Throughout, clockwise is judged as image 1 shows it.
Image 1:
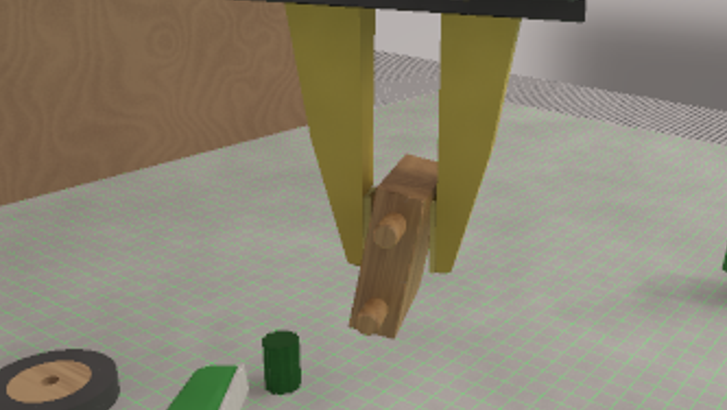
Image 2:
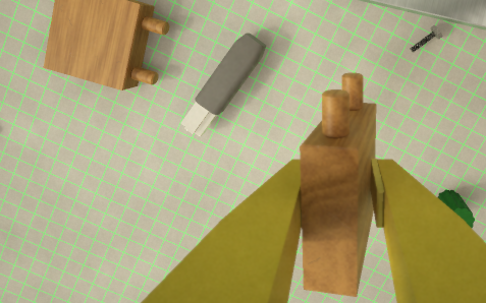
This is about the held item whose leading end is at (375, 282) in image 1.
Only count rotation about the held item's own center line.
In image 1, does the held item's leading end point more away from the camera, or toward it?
Toward

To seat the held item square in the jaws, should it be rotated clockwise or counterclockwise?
Counterclockwise

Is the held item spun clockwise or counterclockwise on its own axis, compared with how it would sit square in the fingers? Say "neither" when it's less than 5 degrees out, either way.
Clockwise
